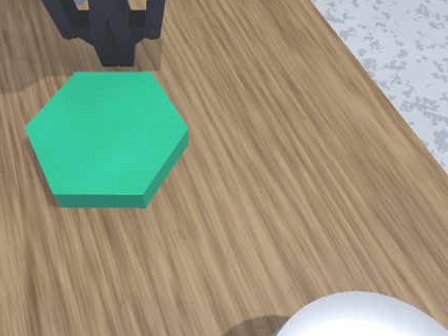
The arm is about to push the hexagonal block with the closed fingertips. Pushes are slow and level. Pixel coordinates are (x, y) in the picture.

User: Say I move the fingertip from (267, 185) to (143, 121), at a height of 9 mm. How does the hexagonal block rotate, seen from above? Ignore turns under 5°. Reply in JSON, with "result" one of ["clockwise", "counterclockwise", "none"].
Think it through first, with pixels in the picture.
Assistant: In the picture, it goes mostly left.
The center of mass is at (108, 136).
The push's line passes above the center of mass.
Pushing left, above the center of mass, turns it counterclockwise.
Answer: {"result": "counterclockwise"}
